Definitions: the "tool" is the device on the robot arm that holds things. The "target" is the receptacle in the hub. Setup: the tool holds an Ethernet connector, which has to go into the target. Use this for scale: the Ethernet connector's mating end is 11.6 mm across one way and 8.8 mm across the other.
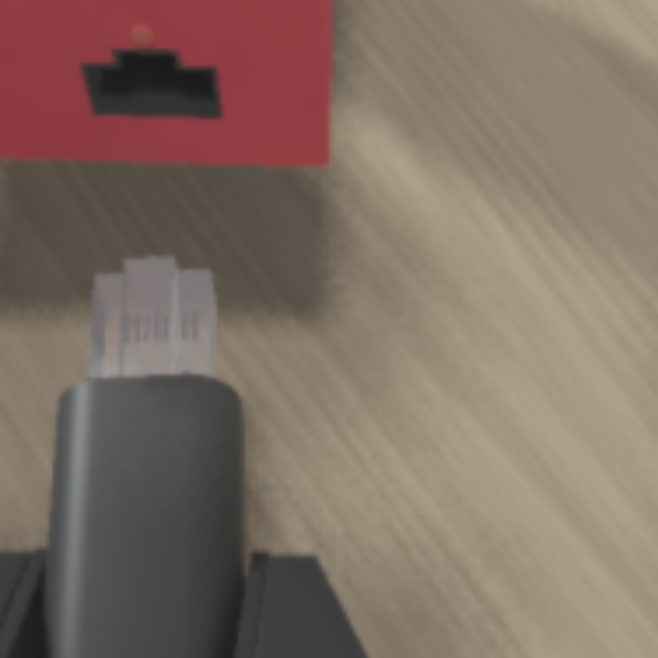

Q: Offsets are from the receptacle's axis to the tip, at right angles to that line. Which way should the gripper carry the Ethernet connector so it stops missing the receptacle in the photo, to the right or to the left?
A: It should carry it to the left.
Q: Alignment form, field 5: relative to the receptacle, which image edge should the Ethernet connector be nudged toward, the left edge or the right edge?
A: Left edge
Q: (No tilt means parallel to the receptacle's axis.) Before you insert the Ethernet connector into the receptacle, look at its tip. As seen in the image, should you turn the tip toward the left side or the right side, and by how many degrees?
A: The right side, 2 degrees
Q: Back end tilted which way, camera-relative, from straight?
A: Toward the camera.
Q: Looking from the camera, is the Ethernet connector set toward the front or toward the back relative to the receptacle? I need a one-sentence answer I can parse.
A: It is set toward the back.
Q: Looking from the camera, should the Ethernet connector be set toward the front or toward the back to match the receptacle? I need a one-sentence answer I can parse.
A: It should be set toward the front.
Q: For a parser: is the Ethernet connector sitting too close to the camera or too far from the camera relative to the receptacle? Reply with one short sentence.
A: It is too far from the camera.
